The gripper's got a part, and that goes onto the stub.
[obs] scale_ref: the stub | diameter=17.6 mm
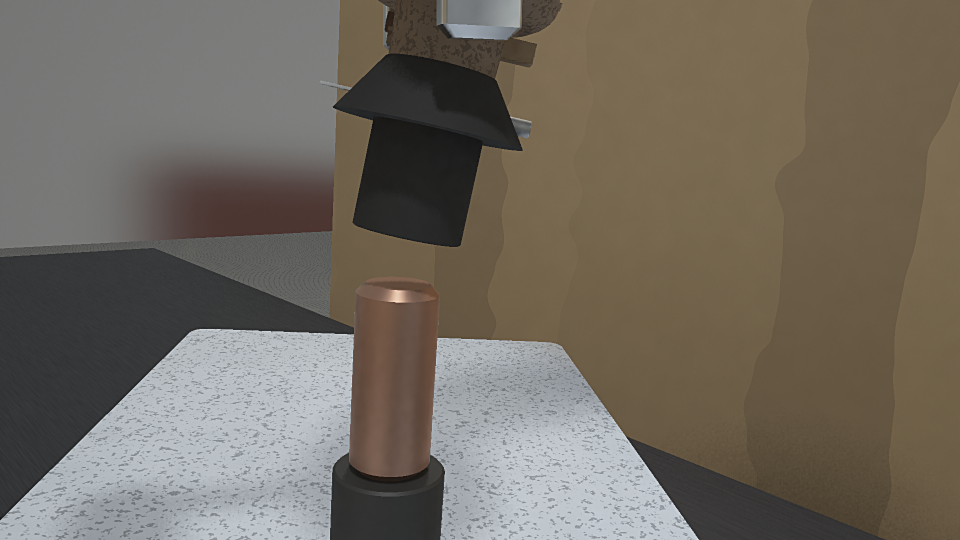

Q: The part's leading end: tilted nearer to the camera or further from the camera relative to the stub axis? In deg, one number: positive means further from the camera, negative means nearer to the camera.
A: -3
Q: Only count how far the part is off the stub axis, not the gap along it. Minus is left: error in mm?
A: 1 mm
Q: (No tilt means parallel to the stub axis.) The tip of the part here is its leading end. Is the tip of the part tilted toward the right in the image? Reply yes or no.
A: no
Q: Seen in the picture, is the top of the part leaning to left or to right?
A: right
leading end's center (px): x=406, y=234
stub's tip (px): x=398, y=283
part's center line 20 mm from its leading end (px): x=426, y=138
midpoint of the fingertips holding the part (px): x=443, y=48
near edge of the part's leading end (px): x=407, y=239
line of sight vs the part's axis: 85°
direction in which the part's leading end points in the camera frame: [-0.22, 0.97, 0.11]
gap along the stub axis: 10 mm
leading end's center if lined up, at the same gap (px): x=401, y=234
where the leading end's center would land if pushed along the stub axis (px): x=404, y=284
